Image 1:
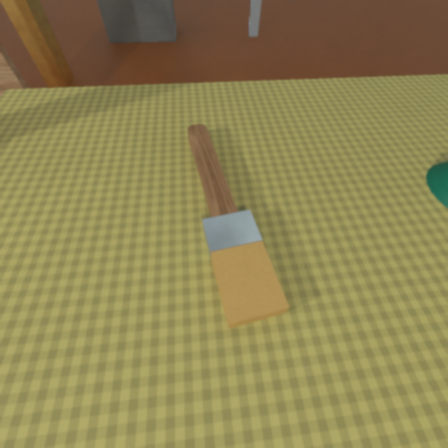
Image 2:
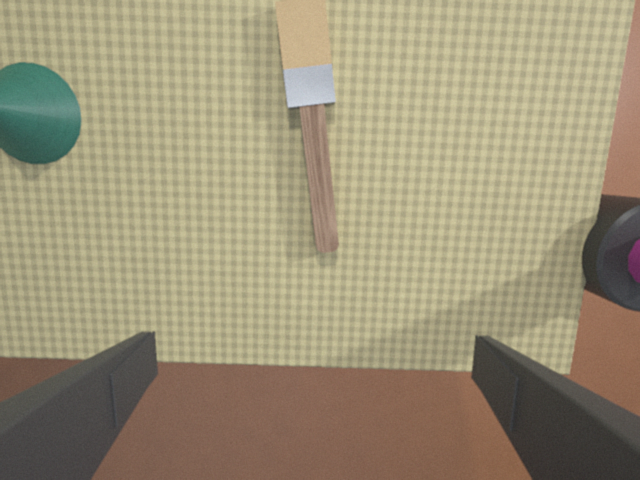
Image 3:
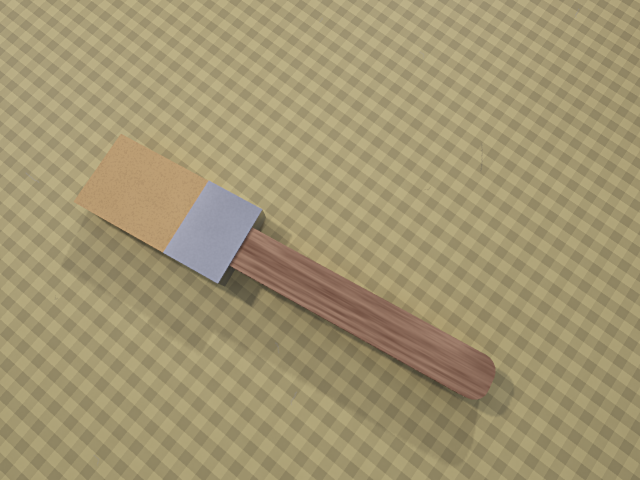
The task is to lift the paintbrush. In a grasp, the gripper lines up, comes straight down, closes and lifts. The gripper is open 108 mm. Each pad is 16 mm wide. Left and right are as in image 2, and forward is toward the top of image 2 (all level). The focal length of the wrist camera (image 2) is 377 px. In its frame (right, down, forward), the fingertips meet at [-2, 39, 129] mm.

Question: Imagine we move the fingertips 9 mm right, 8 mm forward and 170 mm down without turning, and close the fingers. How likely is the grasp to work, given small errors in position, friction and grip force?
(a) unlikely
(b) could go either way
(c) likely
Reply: b

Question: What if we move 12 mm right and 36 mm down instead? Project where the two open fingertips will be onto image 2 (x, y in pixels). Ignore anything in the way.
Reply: [218, 312] and [466, 315]

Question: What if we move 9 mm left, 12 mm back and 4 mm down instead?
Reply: [140, 377] and [440, 380]

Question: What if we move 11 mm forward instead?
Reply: [154, 321] and [475, 325]

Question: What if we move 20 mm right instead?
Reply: [215, 352] and [530, 356]
